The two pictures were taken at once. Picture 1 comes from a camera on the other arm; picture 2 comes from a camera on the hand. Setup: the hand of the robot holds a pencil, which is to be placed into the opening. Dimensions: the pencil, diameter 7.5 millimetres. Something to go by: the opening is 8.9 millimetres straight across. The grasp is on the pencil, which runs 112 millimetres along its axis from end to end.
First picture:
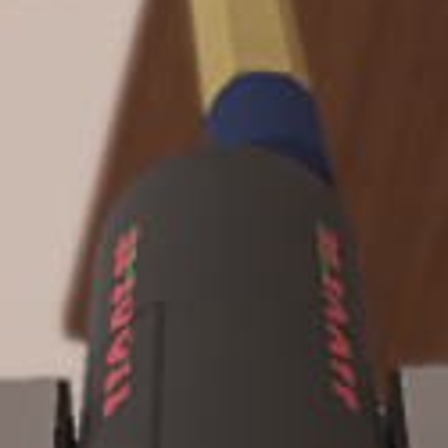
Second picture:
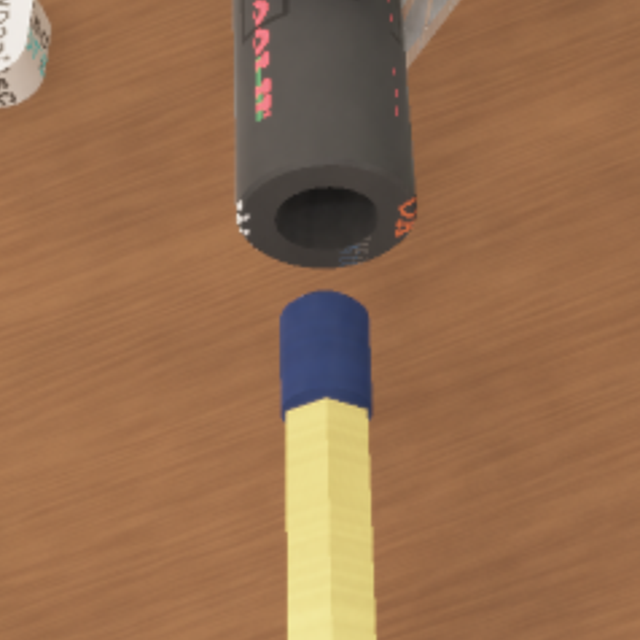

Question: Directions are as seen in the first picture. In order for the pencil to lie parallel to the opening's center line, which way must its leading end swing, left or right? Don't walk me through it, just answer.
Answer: left
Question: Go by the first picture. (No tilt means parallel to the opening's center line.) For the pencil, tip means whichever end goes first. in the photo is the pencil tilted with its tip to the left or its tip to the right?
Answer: right
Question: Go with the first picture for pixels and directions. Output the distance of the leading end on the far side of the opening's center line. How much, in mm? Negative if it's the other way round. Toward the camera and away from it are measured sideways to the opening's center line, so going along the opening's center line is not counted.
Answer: -0.2
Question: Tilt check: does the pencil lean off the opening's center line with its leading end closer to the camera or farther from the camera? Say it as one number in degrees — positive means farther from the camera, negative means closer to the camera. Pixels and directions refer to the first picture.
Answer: 1.3
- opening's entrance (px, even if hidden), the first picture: (227, 263)
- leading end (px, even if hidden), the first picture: (275, 199)
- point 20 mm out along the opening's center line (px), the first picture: (224, 113)
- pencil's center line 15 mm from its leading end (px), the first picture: (256, 91)
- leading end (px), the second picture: (324, 310)
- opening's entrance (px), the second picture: (326, 219)
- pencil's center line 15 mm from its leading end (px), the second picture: (327, 463)
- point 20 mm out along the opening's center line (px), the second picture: (336, 427)
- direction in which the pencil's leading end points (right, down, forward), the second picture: [-0.03, -0.88, 0.48]
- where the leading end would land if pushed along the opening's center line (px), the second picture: (321, 240)
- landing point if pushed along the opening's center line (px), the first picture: (279, 257)
